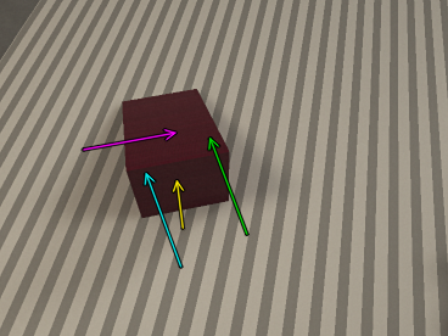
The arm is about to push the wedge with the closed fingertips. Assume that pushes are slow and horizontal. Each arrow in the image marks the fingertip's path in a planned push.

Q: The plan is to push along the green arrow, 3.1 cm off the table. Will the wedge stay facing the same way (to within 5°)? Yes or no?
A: No
